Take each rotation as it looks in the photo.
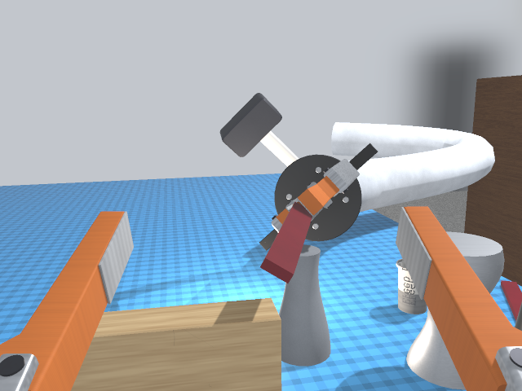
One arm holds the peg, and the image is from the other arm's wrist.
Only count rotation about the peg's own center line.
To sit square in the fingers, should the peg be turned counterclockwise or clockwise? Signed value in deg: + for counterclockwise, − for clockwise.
-18
